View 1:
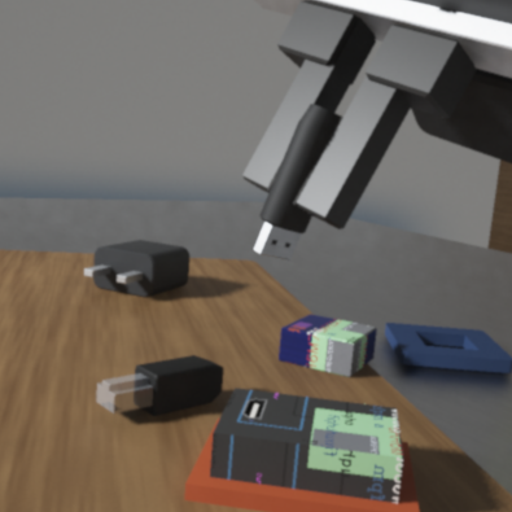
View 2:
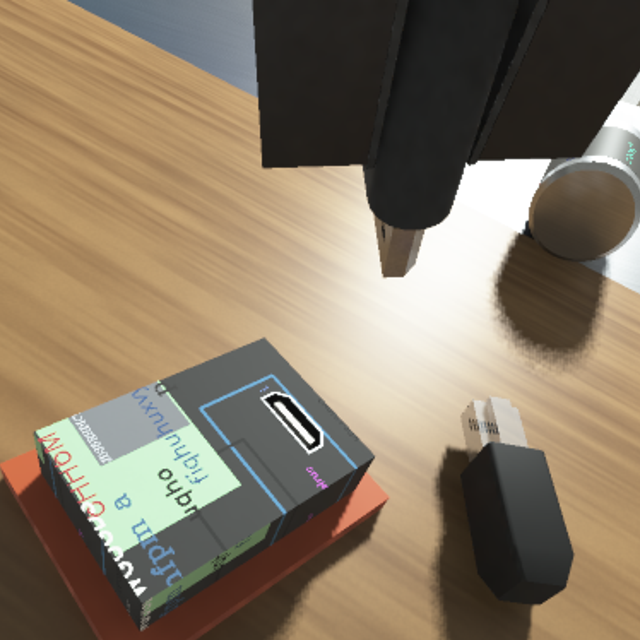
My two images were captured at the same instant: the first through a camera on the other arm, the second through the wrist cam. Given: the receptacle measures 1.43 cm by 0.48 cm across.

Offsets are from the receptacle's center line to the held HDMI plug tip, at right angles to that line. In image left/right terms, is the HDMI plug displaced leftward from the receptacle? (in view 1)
No
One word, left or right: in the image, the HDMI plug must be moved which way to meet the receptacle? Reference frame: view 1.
left
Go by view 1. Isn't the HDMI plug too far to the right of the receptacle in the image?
Yes
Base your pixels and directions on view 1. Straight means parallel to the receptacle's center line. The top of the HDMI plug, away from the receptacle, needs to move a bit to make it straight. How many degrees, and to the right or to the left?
18° to the left
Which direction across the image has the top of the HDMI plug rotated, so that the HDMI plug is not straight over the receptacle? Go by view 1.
Right
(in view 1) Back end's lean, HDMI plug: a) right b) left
a
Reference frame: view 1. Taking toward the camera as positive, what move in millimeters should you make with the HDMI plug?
4 mm
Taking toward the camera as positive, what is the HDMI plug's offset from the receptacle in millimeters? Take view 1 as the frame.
-4 mm
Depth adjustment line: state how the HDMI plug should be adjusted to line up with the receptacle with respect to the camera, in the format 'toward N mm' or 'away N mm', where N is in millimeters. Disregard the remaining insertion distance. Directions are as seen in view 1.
toward 4 mm
